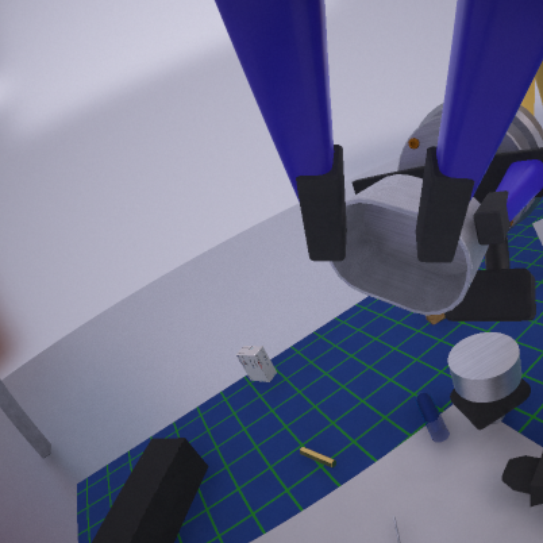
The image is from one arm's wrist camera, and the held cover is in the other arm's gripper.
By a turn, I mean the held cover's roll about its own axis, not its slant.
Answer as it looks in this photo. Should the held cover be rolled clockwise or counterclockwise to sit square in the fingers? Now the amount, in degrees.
25° counterclockwise
